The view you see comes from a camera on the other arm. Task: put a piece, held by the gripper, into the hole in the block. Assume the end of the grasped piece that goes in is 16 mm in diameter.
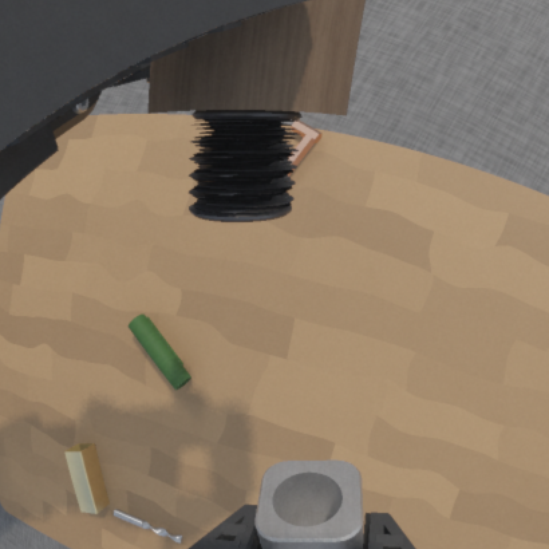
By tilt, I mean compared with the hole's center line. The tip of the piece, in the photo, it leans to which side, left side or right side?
left

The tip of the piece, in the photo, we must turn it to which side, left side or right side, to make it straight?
right

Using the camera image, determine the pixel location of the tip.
(240, 210)

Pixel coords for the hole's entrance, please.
(307, 498)

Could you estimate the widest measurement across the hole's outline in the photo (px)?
70

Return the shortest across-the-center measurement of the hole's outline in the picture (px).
54

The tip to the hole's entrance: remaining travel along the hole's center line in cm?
6.5 cm

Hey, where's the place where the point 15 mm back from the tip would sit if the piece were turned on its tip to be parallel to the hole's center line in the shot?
(233, 114)

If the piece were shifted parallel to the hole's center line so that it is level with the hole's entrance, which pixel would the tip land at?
(283, 497)

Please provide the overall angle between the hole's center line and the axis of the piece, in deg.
8
